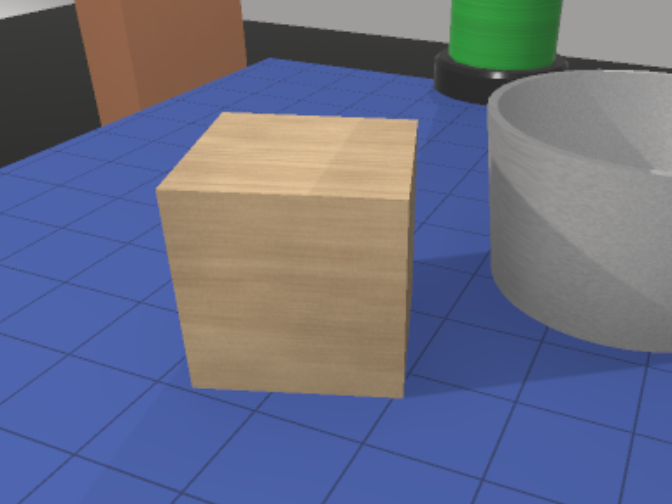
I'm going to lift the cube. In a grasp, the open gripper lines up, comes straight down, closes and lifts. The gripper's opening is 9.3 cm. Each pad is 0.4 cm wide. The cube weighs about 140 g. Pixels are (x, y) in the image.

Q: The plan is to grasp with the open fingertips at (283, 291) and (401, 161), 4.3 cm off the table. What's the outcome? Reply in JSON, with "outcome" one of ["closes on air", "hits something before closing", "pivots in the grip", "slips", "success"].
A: {"outcome": "success"}
